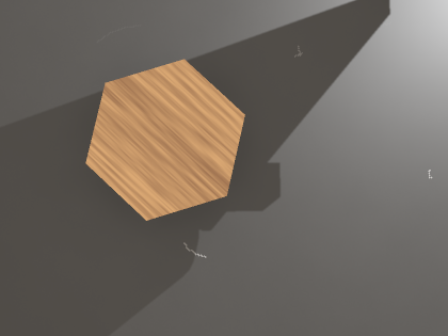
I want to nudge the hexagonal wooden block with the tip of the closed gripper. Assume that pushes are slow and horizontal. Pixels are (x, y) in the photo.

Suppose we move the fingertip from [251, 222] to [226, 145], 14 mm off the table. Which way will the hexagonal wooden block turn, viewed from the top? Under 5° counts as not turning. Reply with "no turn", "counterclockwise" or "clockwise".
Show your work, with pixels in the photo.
In the photo, it goes mostly up.
The center of mass is at [166, 141].
The push's line passes right of the center of mass.
Pushing up, right of the center of mass, turns it counterclockwise.
Answer: counterclockwise
